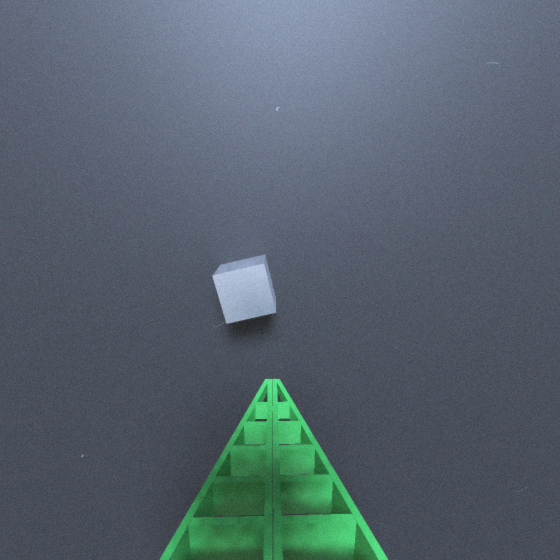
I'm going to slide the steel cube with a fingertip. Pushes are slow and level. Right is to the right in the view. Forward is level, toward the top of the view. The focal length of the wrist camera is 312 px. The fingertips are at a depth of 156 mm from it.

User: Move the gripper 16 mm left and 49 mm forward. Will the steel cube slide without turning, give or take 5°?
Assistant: No.

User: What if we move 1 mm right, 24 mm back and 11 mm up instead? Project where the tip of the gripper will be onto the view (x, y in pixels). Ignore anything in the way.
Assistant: (275, 439)

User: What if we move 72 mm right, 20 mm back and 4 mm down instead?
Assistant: (407, 410)
